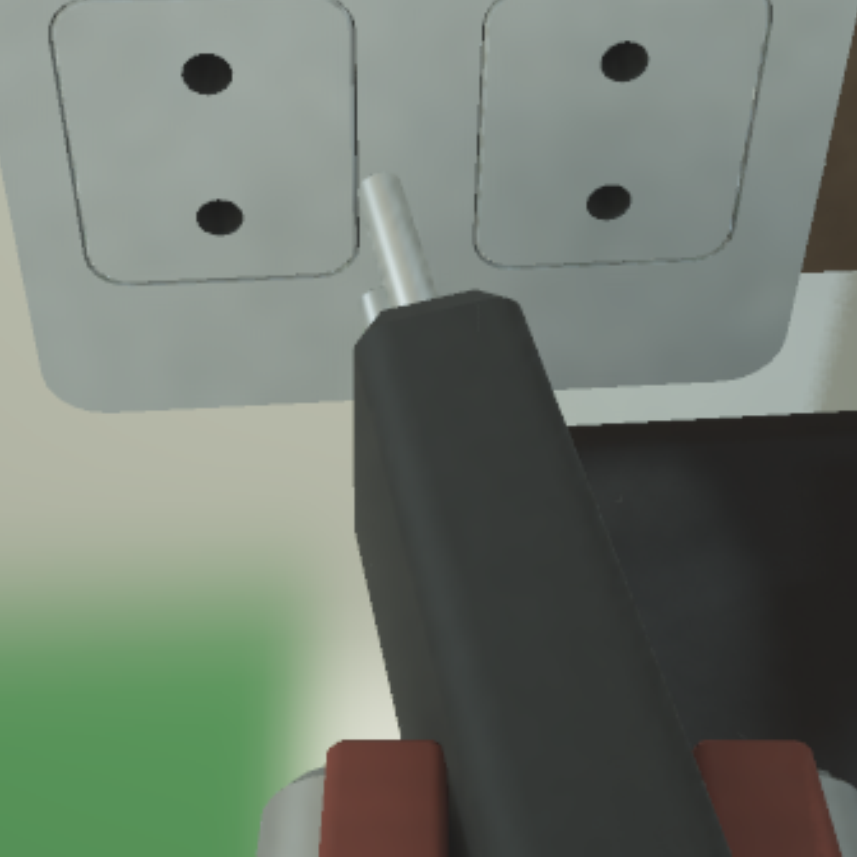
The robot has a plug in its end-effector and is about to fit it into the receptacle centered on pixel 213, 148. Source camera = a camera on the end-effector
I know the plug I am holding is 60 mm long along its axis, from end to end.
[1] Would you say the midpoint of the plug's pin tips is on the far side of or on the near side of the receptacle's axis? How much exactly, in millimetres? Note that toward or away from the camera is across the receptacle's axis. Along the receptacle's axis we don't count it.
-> 3 mm to the far side
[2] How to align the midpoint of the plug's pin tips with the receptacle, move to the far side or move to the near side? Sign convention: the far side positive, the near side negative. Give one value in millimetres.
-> -3
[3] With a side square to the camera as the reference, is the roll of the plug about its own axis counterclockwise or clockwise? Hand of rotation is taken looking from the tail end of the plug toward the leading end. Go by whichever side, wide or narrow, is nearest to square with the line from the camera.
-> Clockwise
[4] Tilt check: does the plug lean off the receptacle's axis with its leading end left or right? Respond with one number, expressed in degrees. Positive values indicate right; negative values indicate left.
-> -13
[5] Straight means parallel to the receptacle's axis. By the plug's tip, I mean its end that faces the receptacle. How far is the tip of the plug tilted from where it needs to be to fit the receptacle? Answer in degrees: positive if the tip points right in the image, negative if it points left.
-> -13°
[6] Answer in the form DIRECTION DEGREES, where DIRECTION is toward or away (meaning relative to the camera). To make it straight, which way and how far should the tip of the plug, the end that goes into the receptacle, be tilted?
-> away 11
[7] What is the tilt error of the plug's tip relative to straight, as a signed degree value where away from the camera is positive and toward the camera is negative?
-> -11°
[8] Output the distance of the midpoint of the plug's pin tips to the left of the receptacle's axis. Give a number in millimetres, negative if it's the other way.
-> -17
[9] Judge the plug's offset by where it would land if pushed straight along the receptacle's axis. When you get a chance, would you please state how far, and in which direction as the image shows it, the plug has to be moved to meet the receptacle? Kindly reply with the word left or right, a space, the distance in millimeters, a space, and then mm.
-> left 17 mm
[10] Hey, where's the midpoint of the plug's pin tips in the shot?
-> (376, 243)
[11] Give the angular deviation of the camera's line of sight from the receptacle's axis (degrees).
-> 38
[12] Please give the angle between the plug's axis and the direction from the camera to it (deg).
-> 56
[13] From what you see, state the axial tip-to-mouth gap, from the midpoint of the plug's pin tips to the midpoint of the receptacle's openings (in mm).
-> 10
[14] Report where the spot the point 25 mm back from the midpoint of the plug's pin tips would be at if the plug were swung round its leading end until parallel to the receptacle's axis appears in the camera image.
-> (387, 456)
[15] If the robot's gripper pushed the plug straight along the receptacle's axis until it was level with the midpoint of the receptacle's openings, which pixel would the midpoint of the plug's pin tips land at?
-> (373, 178)
